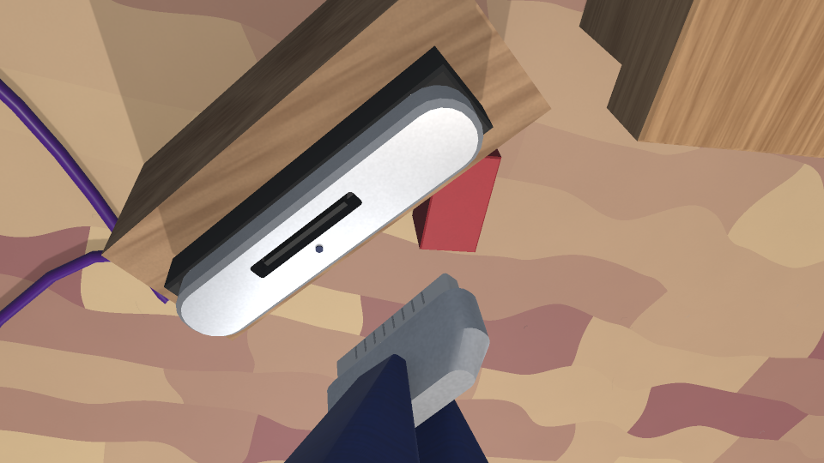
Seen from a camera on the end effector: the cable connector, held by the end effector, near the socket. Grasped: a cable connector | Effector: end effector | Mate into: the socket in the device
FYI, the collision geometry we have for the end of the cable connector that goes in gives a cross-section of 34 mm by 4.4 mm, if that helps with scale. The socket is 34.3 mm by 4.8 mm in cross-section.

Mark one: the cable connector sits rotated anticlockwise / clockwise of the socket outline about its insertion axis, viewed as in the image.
anticlockwise

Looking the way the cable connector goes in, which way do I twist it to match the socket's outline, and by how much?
Clockwise, 6.8°

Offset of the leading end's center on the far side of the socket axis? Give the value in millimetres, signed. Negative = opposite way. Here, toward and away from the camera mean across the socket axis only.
3.8

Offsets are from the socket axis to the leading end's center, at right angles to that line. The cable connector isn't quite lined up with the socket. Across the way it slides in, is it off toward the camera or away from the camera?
away
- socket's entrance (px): (304, 236)
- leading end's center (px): (394, 323)
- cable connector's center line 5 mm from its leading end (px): (397, 340)
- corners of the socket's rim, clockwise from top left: (248, 268), (350, 190), (363, 202), (262, 279)
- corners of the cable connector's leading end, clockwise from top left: (335, 362), (444, 271), (458, 281), (349, 369)
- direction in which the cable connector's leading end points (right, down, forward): [-0.14, -0.60, 0.79]
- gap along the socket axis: 28.7 mm
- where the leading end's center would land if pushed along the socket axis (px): (383, 244)
